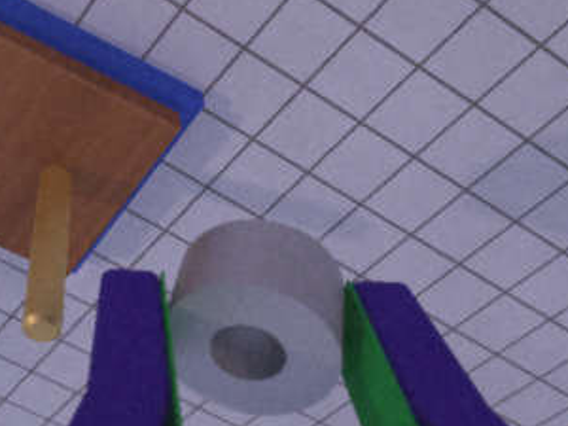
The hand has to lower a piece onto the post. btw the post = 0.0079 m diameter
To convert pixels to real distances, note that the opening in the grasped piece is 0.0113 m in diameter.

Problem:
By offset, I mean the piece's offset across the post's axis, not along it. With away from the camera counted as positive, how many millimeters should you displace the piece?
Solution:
14 mm
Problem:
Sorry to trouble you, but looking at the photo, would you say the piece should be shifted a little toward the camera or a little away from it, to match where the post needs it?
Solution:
away
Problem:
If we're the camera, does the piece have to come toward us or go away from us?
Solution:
away from us
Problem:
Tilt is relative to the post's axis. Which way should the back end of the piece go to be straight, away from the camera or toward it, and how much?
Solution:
Away from the camera, 3 degrees.
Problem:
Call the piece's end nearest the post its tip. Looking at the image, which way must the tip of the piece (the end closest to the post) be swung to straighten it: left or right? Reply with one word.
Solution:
left
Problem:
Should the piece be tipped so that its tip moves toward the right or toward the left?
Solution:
Its tip should move toward the left.
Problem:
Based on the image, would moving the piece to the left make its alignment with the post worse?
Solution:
No
